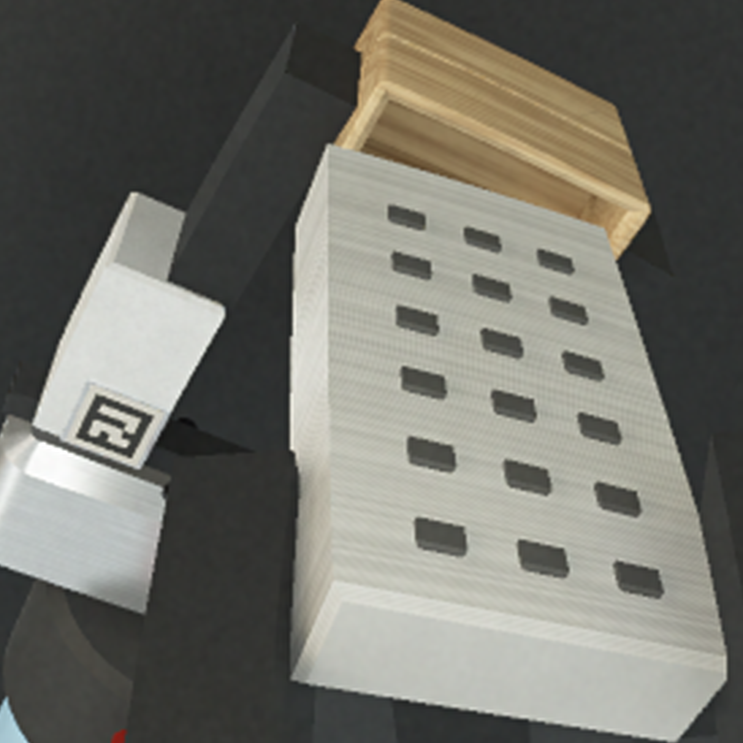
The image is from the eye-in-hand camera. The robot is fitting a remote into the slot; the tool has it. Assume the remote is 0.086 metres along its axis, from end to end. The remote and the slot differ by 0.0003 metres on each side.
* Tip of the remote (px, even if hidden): [451, 221]
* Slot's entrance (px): [490, 195]
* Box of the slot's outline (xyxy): [346, 102, 629, 282]
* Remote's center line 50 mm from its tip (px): [485, 437]
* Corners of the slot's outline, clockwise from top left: [389, 102], [629, 215], [581, 282], [346, 179]
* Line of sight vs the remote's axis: 31°
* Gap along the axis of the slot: 16 mm
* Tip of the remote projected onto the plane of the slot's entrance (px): [447, 171]
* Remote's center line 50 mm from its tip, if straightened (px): [467, 430]
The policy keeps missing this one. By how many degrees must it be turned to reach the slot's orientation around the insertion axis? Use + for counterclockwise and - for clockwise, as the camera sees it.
-6°
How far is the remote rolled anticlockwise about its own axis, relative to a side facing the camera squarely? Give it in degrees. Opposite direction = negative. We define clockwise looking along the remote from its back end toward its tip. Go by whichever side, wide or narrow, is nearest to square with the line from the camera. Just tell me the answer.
-30
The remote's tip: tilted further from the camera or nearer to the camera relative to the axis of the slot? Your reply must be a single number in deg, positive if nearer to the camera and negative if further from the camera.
2
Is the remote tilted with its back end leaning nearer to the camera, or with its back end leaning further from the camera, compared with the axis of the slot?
Further
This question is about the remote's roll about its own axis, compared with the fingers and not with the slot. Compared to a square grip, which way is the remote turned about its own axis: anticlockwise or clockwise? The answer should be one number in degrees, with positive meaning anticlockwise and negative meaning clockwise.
-25
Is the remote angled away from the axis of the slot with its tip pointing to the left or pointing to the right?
Left
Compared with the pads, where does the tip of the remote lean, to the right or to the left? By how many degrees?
Left, 5°
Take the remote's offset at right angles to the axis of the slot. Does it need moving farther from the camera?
Yes.
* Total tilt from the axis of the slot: 3°
